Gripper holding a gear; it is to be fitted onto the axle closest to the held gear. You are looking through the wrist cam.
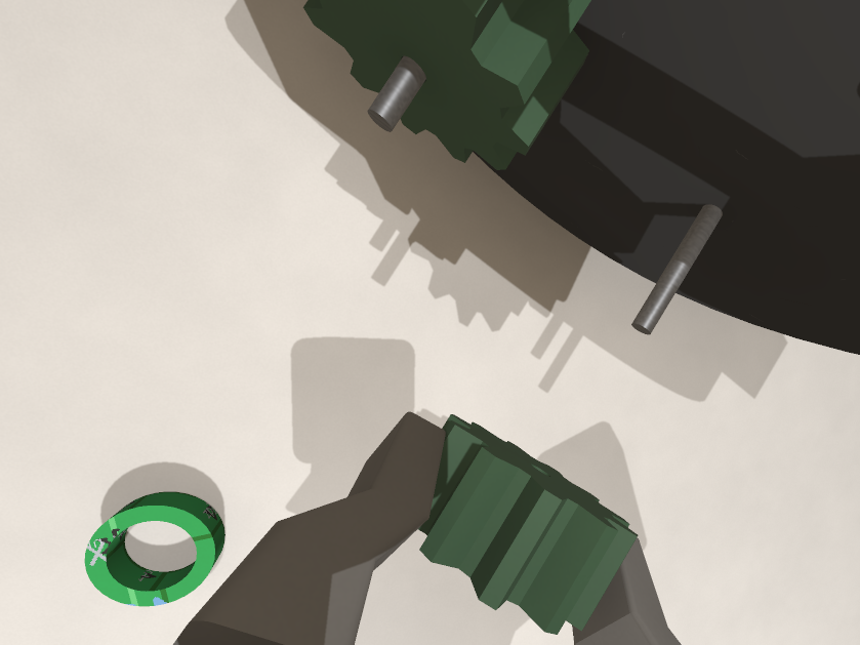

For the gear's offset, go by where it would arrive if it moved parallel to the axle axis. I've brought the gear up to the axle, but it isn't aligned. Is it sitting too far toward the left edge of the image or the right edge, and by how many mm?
The left edge, 3.0 mm
